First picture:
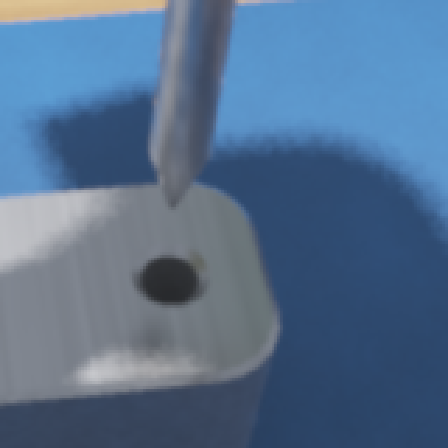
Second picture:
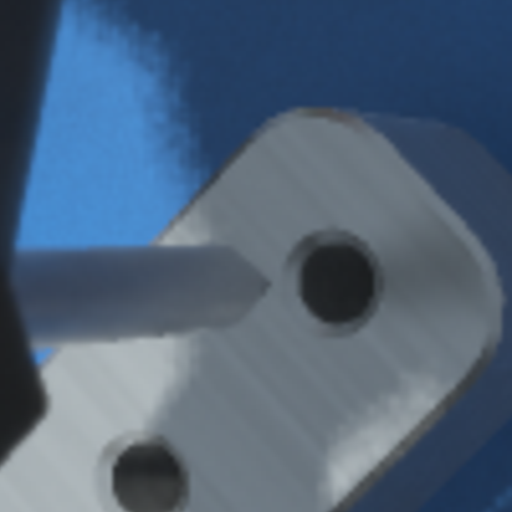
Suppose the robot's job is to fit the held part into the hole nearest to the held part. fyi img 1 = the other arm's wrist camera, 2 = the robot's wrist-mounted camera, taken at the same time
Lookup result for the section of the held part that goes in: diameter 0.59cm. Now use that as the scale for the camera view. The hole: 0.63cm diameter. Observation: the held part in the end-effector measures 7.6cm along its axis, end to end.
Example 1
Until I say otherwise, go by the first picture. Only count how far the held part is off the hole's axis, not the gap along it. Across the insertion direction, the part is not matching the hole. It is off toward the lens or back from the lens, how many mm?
Back from the lens, 1 mm.

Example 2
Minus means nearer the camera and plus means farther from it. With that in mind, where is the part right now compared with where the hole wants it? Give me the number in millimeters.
+1 mm

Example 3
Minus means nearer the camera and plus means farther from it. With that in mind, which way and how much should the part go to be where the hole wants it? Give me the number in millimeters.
-1 mm

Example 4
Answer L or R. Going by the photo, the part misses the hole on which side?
L

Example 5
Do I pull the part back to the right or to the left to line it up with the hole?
right
